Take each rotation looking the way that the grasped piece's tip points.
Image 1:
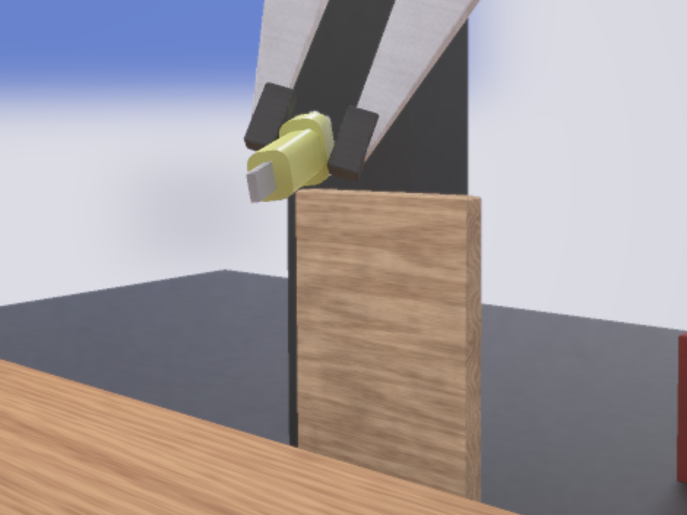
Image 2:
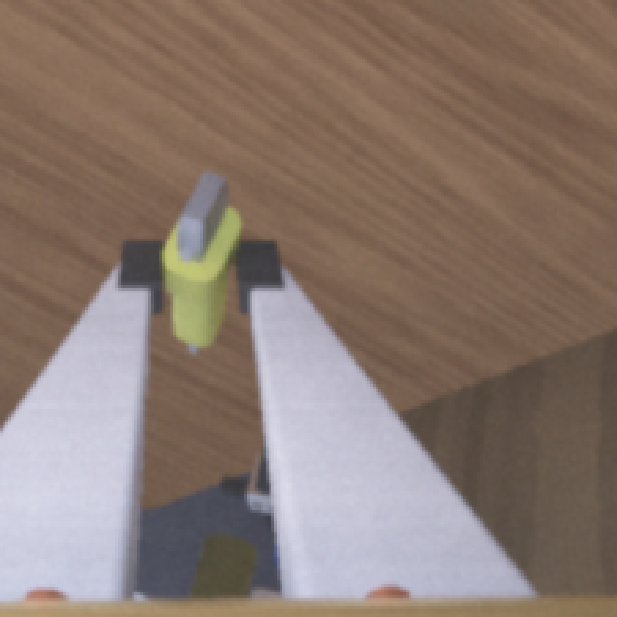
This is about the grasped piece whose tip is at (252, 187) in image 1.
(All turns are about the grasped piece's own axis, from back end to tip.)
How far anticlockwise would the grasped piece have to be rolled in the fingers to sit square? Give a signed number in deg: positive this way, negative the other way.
24
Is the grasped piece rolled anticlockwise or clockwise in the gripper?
Clockwise
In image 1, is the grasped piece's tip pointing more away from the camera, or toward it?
Toward
